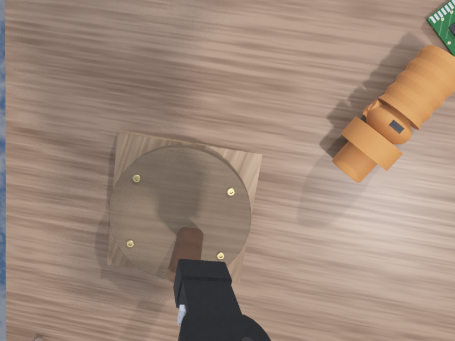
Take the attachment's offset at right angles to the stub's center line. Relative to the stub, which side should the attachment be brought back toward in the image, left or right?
Left

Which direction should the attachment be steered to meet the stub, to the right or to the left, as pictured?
It should be steered to the left.

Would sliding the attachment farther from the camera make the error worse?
No

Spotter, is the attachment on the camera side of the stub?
Yes

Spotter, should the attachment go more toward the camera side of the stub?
No

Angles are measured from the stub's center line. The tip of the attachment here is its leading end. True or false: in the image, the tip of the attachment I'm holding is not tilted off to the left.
False

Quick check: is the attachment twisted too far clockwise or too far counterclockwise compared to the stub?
clockwise

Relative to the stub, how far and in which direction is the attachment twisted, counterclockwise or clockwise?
It's twisted 2.6° clockwise.
